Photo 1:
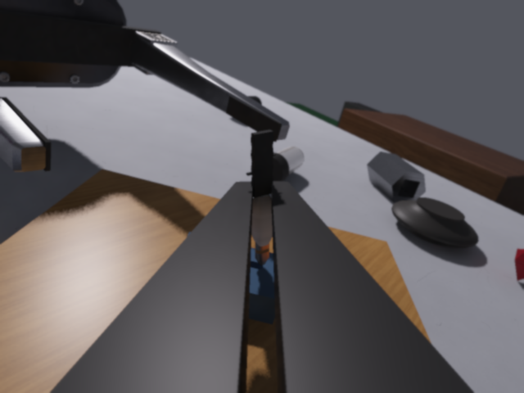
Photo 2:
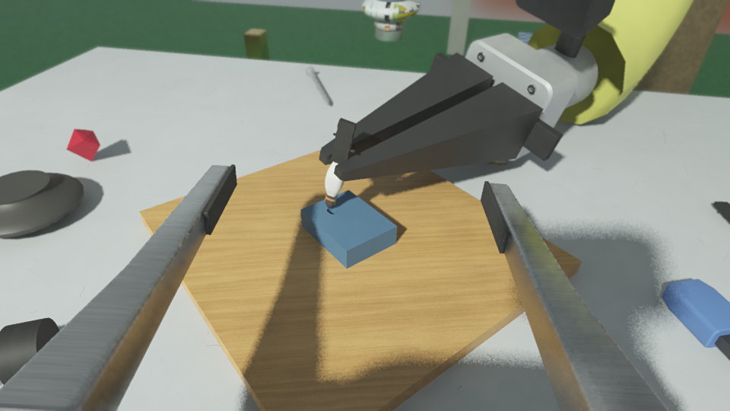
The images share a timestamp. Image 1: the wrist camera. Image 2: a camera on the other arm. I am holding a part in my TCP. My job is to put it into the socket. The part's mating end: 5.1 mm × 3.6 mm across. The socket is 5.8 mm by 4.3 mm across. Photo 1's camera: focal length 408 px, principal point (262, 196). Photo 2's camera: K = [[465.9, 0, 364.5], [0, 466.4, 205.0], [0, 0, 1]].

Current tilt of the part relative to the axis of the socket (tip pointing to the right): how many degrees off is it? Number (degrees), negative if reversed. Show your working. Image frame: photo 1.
Tip at (262, 263)
30 mm back along its center line: (262, 185)
If it were straight, that would be at (284, 186)
The difference has a component of 22.0 px to the left
At about 3.16 px/mm, that's 22.0 / 3.16 = 7.0 mm
Its back end leans asin(7.0 / 30) = 13° that way, so its tip points to the right
=> 13

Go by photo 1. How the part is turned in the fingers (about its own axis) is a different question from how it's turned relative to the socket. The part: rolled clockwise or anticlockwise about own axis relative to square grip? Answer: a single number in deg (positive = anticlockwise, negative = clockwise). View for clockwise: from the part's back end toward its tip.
31

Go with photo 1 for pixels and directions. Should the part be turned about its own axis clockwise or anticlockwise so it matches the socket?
clockwise

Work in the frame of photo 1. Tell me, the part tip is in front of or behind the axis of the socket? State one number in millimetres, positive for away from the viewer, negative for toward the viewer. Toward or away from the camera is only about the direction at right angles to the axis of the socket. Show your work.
Photo 1: tip at (262, 263), socket at (255, 265)
Photo 2: tip at (329, 206), socket at (332, 210)
Let g be the gap along the axis, d the offset away from photo 1's camera, and s the offset to the right in photo 1
s ≈ 2.2 mm
In photo 1 it looks 1.0 mm out along the axis: 0.85 g + 0.53 d = 1.0
In photo 2 it looks -1.4 mm across the axis (right is positive): -0.87 d - 0.49 s = -1.4
Solving: g = 0.9 mm, d = 0.4 mm
=> 0.4

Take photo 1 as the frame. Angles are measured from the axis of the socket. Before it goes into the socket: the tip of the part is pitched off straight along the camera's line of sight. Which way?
Away from the lens

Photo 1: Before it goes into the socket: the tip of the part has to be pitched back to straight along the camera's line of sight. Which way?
Toward the lens
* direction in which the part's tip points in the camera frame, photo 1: [0.00, 0.90, 0.43]
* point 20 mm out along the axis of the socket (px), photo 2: (331, 173)
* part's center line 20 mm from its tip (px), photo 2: (336, 174)
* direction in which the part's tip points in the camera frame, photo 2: [-0.20, 0.70, 0.69]
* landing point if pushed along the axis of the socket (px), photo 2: (329, 208)
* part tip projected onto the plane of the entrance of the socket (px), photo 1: (261, 266)

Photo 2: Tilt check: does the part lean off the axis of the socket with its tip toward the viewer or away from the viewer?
away

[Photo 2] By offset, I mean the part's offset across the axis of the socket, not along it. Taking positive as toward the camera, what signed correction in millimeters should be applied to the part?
+1.8 mm

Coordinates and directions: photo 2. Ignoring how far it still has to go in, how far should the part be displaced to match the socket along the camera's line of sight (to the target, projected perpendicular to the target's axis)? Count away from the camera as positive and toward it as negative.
-1.8 mm
